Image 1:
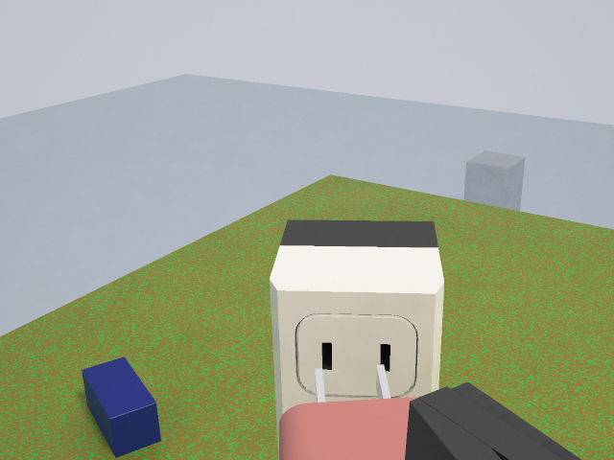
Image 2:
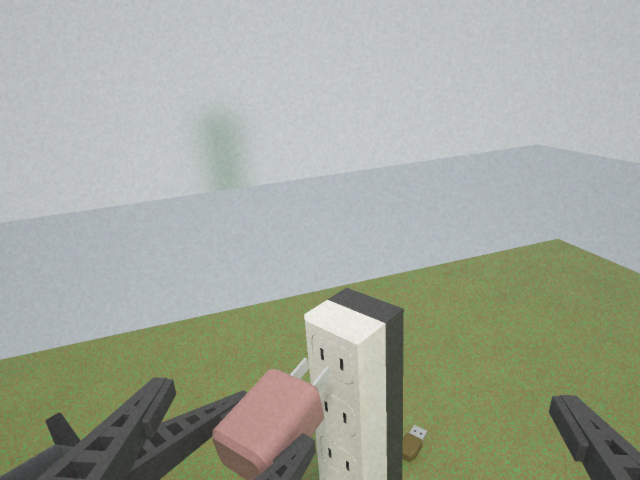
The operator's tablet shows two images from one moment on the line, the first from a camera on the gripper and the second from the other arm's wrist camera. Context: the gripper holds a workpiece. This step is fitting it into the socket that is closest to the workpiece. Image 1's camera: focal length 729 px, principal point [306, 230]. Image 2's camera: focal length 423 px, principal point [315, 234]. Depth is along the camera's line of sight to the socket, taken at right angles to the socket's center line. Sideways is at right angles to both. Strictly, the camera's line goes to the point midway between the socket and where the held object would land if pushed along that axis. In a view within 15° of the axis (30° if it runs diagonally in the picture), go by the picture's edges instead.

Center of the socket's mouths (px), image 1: [355, 357]
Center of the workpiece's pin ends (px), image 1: [349, 377]
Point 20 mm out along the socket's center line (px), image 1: [352, 413]
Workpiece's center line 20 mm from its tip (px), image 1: [359, 450]
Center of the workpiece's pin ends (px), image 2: [318, 366]
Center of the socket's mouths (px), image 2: [331, 359]
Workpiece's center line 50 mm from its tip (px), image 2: [248, 451]
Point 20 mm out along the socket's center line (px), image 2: [303, 381]
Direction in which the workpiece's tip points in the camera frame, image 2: [0.56, -0.46, 0.69]
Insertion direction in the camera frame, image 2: [0.68, -0.32, 0.66]
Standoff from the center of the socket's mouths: 8.6 mm
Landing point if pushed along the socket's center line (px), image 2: [329, 357]
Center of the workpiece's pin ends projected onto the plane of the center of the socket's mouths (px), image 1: [350, 354]

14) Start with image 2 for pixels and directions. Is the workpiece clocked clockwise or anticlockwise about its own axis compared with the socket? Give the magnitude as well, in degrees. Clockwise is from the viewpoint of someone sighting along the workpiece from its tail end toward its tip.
Anticlockwise, 0.2°

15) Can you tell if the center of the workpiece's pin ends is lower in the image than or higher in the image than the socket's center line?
Higher

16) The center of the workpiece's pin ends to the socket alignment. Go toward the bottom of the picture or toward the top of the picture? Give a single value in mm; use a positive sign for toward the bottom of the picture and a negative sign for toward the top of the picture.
1.3

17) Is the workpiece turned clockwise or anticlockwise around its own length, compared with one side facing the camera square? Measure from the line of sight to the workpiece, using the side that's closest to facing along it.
Anticlockwise

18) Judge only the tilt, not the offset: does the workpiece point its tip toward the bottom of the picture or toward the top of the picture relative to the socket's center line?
Up

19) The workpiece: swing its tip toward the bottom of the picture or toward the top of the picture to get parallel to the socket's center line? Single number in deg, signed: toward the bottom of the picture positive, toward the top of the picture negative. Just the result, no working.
10.9

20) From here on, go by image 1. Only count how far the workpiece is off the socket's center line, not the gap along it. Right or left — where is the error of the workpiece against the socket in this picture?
Left
